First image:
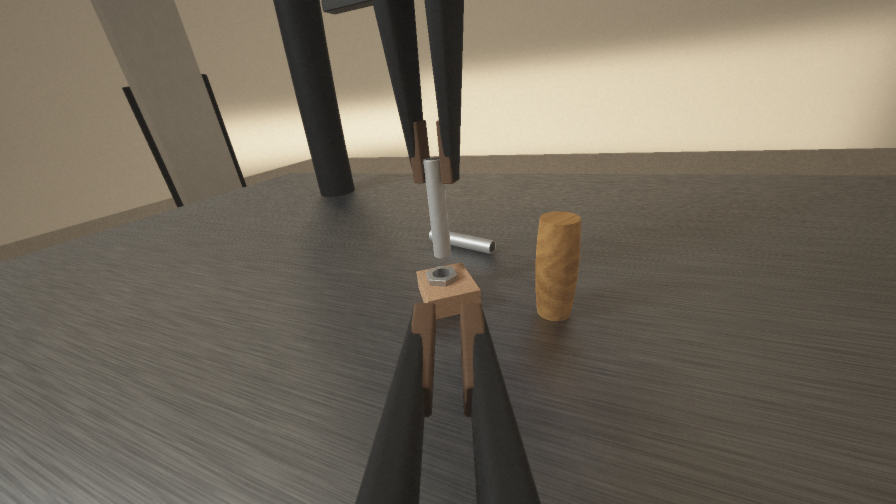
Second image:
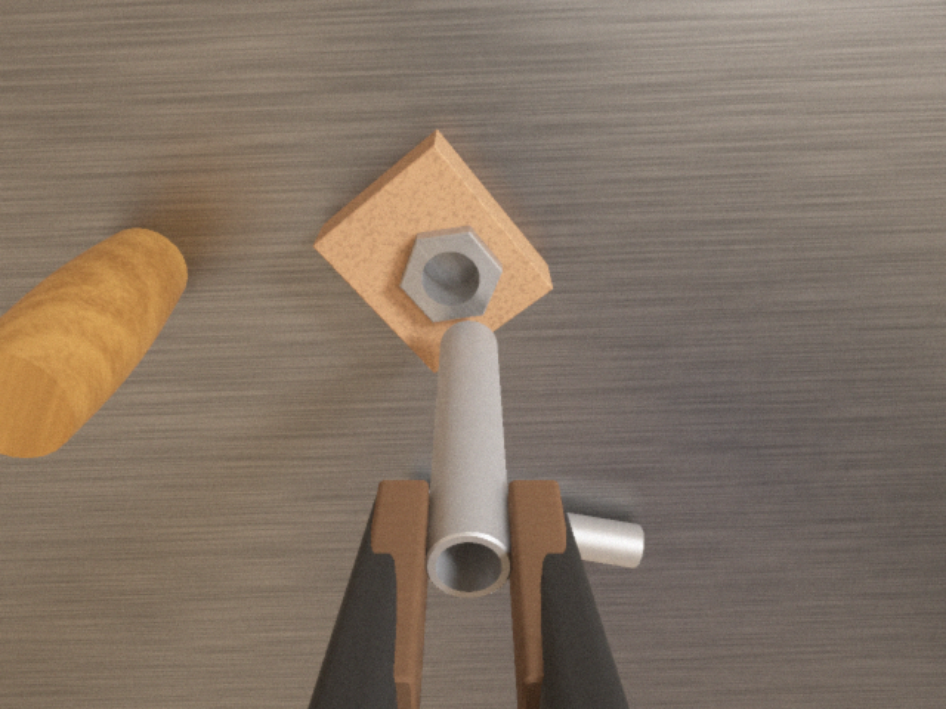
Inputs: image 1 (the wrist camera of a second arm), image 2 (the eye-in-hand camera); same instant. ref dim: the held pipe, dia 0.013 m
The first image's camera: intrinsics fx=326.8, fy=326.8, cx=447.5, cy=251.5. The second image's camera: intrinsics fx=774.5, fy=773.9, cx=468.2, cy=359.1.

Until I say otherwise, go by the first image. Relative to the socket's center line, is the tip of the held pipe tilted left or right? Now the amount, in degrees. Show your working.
Tip at [442, 254]
50 mm back along its center line: [436, 189]
If it were straight, that would be at [436, 189]
The difference has a component of 0.0 px left
At about 1.46 px/mm, that's 0.0 / 1.46 = 0.0 mm
Its tail end leans asin(0.0 / 50) = 0° that way
Final answer: 0 degrees
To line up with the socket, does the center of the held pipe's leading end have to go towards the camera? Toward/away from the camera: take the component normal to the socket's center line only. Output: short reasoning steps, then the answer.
The first image: tip at [442, 254], socket at [441, 272]
The second image: tip at [468, 346], socket at [450, 279]
Let g be the gap along the axis, d the offset away from the first image's camera, and s the offset to the right in the first image
s ≈ 2.4 mm
In the first image it looks 13.7 mm out along the axis: 0.87 g + 0.49 d = 13.7
In the second image it looks 15.0 mm out along the axis: 0.39 g + 0.79 d + 0.48 s = 15.0
Solving: g = 8.1 mm, d = 13.5 mm
Final answer: yes
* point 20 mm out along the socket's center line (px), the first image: [438, 248]
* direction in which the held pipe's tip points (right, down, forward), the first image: [0.08, 0.90, 0.44]
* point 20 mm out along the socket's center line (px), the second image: [448, 316]
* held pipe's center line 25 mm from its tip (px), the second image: [468, 404]
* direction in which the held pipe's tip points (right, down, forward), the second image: [0.00, -0.48, 0.88]
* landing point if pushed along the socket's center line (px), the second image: [468, 330]
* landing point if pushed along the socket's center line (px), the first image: [443, 263]
